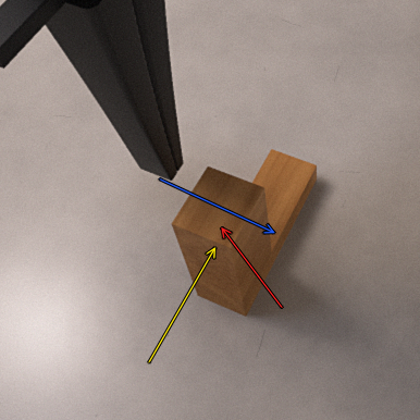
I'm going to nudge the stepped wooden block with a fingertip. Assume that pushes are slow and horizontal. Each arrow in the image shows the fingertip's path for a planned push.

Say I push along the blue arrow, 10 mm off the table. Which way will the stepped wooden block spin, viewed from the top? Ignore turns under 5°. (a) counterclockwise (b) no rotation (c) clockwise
c

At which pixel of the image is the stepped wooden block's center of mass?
(240, 234)

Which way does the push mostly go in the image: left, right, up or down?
right

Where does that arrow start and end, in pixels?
From (160, 179) to (273, 232)
